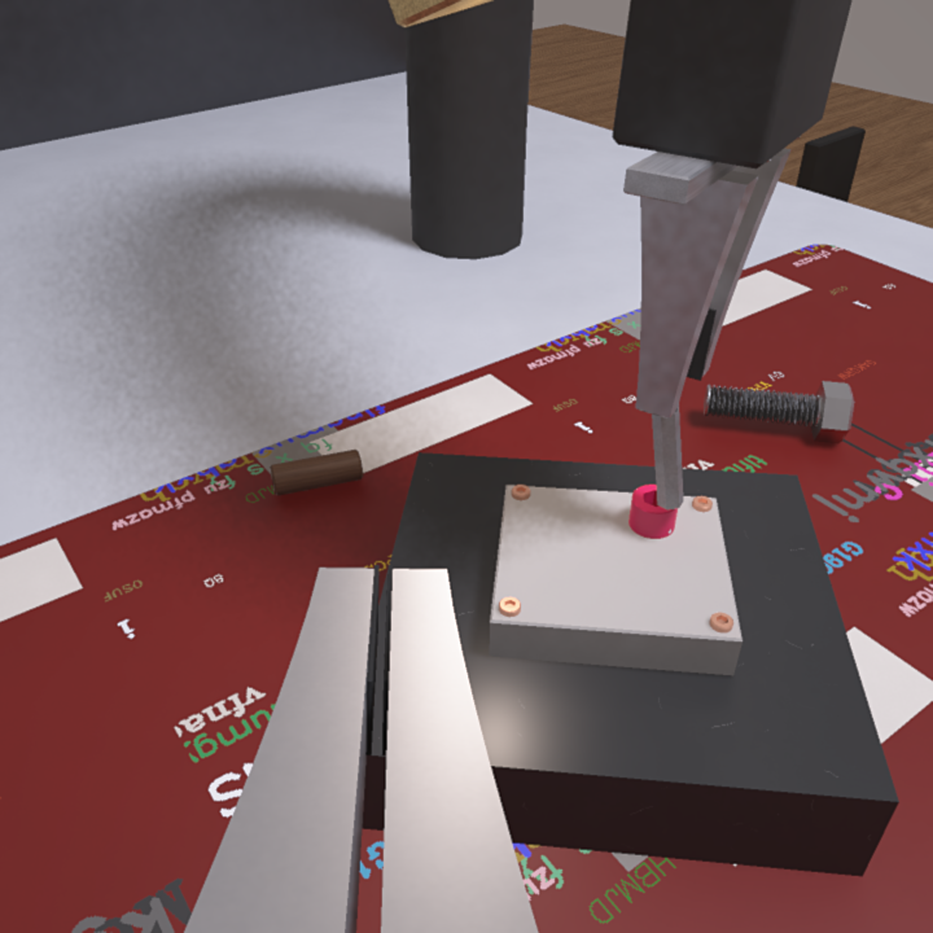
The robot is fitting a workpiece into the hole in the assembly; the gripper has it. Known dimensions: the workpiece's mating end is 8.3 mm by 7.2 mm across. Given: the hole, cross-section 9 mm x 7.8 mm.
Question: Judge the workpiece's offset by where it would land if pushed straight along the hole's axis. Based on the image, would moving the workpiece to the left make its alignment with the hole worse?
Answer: No
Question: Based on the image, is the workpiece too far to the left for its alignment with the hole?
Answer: No
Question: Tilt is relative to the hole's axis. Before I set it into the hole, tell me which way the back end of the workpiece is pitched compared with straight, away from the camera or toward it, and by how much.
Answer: Away from the camera by 8.3°
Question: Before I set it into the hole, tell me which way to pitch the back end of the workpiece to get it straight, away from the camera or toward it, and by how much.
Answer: Toward the camera by 8.3°
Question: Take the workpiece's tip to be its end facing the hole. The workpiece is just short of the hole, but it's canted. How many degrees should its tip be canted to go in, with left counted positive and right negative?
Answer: +10.8°
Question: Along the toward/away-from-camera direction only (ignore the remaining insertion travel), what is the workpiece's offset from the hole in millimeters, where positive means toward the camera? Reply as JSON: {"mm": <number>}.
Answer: {"mm": 5.9}
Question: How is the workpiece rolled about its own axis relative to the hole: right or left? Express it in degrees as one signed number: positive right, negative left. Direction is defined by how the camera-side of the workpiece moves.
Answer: -22.9
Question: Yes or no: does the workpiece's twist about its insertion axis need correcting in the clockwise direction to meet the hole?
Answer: No
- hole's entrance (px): (655, 498)
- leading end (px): (670, 504)
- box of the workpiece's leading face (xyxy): [659, 499, 681, 509]
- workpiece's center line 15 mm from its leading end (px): (668, 462)
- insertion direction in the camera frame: [0.00, 0.80, 0.60]
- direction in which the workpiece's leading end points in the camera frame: [0.14, 0.89, 0.43]
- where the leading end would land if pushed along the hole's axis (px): (669, 512)
